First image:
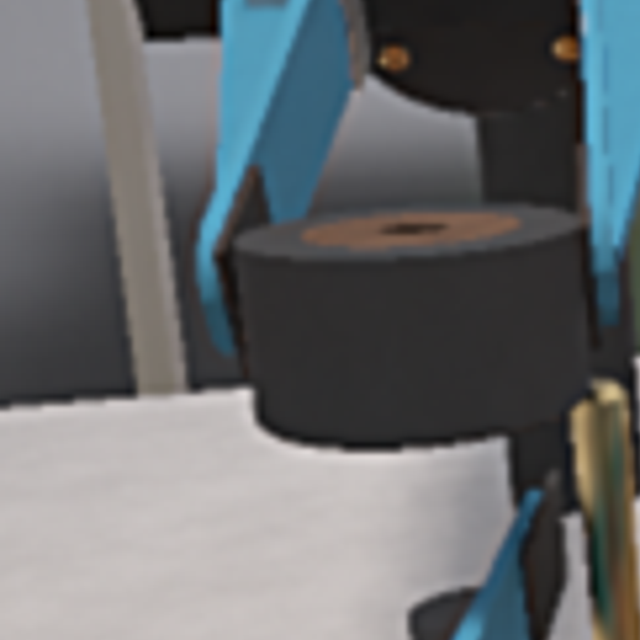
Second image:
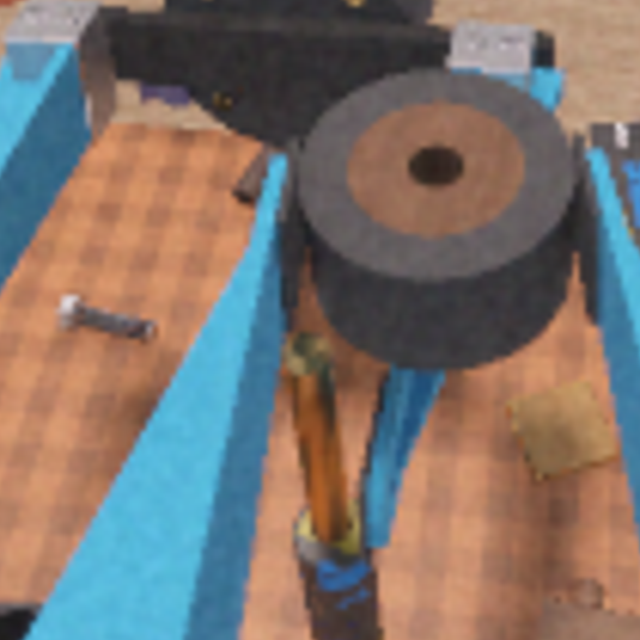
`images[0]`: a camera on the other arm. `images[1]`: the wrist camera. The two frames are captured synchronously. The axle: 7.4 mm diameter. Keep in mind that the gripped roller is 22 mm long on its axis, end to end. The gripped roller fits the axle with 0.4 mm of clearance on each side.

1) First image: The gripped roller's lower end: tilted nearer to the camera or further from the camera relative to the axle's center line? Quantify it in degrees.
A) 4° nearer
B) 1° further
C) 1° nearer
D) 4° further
D
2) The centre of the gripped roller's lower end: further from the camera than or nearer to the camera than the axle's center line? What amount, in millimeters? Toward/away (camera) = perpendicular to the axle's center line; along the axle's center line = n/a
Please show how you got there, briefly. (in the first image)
The first image: lower end at x=427, y=403, axle at x=598, y=384
The second image: lower end at x=442, y=263, axle at x=305, y=346
Let g be the gap along the axis, d the offset away from the first image's camera, and s the offset to the right in the first image
s ≈ -21.7 mm
In the first image it looks -0.4 mm out along the axis: 0.98 g + 0.19 d + 0.01 s = -0.4
In the second image it looks 8.6 mm out along the axis: 0.53 g - 0.84 d + 0.08 s = 8.6
Solving: g = 2.0 mm, d = -11.1 mm
=> nearer, 11.1 mm
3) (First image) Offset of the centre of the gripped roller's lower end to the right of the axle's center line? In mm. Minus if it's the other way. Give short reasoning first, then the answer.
Lower end at x=427, y=403, axle at x=598, y=384
Gap along the axis ≈ 2.0 mm
Pushed straight on, it lands at x=429, y=419
Its miss has a component of 171.0 px to the left
Scale that way ≈ 7.87 px/mm
Offset = 171.0 / 7.87 = 21.7 mm
=> -21.7
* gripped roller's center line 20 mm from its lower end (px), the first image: x=414, y=243
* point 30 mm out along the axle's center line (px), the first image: x=579, y=160
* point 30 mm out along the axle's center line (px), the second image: x=287, y=224
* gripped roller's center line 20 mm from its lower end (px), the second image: x=436, y=174
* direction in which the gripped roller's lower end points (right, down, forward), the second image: [0.05, 0.77, 0.64]
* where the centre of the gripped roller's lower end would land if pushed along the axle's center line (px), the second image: x=442, y=270
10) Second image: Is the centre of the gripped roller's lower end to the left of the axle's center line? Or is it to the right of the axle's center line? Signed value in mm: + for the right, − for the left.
21.7
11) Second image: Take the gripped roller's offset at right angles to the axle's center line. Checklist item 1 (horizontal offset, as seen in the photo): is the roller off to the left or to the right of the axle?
Right
